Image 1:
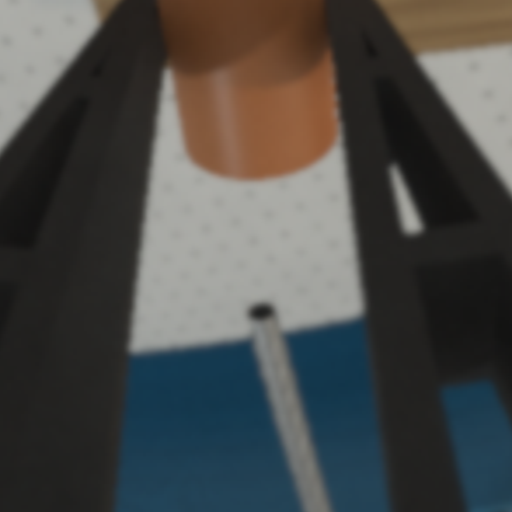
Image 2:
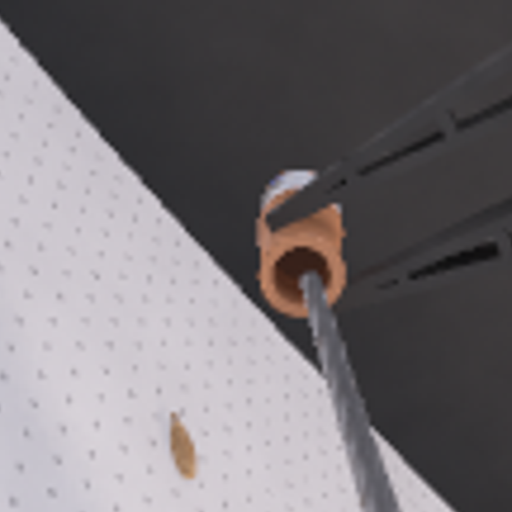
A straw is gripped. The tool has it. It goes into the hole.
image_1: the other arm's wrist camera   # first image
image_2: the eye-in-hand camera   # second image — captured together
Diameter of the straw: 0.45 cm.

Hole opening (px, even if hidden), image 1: (261, 139)
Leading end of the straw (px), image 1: (261, 311)
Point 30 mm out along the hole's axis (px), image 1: (285, 297)
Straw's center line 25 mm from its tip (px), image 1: (289, 414)
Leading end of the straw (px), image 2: (310, 282)
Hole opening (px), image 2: (301, 275)
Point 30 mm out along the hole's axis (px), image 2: (303, 305)
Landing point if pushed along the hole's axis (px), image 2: (308, 256)
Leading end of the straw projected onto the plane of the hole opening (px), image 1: (233, 156)
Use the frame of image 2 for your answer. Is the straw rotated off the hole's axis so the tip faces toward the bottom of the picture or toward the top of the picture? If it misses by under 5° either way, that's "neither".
neither
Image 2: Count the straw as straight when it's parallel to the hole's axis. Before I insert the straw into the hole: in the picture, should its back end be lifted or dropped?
Lifted
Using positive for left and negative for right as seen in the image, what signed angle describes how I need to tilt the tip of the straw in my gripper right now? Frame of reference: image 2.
-3°
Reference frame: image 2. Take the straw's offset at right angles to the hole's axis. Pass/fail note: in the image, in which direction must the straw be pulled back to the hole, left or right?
Left
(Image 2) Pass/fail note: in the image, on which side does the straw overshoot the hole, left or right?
Right
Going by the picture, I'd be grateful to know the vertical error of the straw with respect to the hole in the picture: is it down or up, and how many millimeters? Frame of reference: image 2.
Up, 4.7 mm
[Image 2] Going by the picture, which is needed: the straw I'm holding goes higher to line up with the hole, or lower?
lower
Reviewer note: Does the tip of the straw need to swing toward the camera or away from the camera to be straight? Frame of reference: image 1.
The tip needs to swing 2° toward the camera.
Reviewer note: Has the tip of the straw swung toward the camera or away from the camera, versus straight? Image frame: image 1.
The tip has swung 2° away from the camera.
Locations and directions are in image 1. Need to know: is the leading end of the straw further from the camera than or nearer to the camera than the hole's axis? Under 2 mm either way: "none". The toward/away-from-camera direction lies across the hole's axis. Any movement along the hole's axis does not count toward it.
Nearer
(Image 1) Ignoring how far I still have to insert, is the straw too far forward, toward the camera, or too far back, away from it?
It's too far forward.
